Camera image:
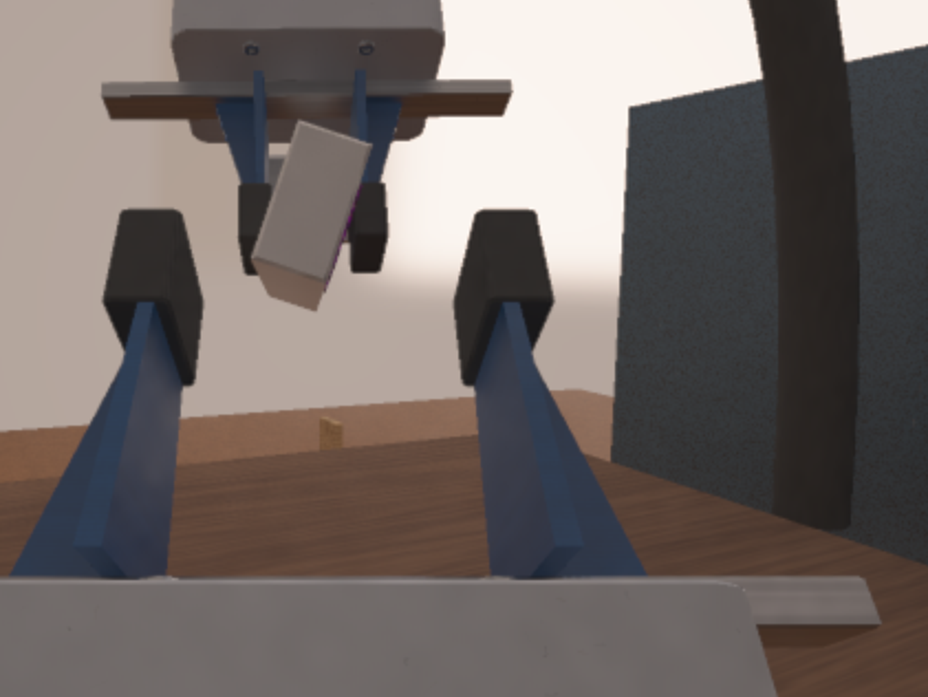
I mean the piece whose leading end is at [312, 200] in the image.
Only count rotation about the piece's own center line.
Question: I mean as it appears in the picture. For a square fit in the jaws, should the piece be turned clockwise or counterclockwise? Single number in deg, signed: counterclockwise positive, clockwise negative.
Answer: 20
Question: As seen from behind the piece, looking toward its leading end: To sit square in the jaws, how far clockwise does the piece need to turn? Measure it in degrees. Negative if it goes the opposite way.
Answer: 20
